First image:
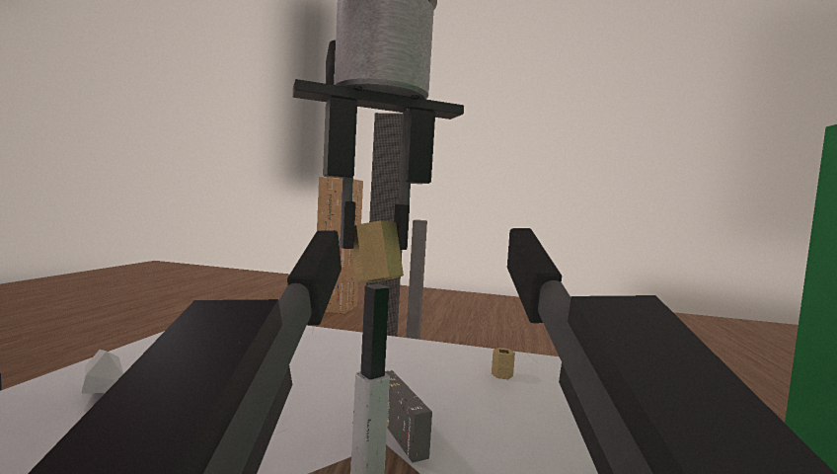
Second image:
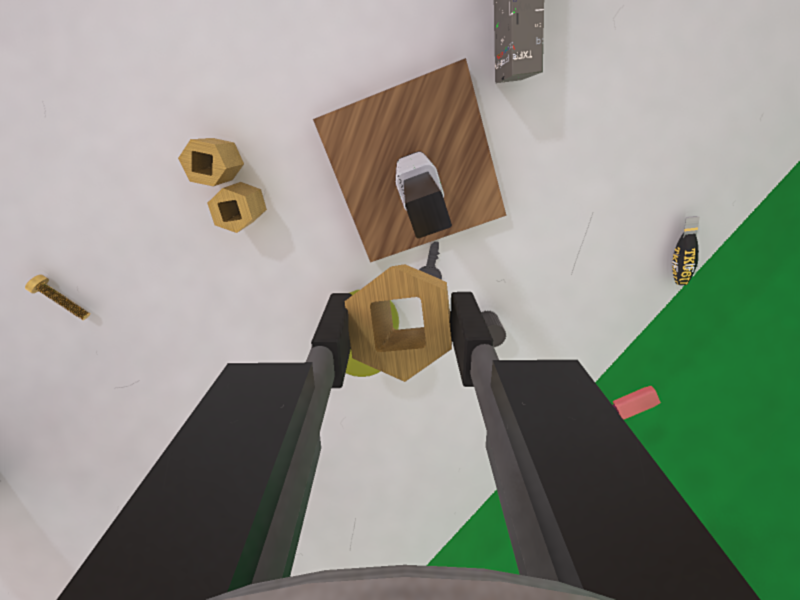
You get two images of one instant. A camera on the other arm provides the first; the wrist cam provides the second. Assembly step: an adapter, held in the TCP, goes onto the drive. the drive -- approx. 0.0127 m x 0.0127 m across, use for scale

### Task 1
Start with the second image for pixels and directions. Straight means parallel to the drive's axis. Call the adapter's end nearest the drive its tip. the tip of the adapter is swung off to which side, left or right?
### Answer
right
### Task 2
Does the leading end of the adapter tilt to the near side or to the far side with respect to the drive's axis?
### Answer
far side
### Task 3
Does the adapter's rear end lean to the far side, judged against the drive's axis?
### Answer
no
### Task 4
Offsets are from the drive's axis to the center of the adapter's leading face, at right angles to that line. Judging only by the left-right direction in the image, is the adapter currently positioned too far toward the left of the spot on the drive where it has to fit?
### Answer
Yes
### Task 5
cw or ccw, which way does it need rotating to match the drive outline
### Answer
ccw
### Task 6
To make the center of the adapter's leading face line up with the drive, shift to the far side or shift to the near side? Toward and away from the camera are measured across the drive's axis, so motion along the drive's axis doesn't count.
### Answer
near side
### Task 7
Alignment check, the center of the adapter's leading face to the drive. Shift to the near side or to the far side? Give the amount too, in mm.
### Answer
28 mm to the near side
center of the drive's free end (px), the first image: [377, 286]
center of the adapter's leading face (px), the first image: [379, 279]
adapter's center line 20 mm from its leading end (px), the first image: [375, 247]
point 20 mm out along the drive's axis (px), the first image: [378, 257]
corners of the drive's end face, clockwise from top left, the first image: [364, 285], [379, 284], [390, 287], [374, 289]
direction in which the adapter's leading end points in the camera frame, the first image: [0.15, 0.98, -0.15]
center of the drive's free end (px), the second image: [428, 215]
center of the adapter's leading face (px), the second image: [410, 308]
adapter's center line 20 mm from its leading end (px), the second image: [403, 317]
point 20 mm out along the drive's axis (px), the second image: [433, 229]
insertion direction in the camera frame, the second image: [0.00, -0.39, 0.92]
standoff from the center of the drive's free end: 11 mm
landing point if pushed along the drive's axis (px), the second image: [409, 296]
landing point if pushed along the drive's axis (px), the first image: [378, 296]
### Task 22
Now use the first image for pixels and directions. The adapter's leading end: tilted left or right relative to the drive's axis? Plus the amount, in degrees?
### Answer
11° right
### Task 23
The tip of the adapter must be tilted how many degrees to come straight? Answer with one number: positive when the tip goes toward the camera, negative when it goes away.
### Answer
-15°
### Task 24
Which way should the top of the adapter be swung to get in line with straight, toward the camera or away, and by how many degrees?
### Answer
Toward the camera, 15°
